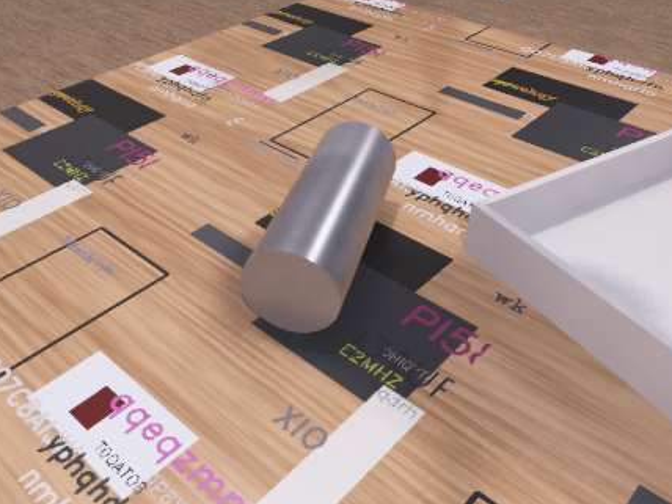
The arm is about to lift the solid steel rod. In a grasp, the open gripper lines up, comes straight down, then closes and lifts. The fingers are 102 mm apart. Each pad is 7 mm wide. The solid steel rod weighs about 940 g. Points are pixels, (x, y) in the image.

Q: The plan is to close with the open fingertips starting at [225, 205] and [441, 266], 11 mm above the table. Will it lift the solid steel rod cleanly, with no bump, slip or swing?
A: Yes
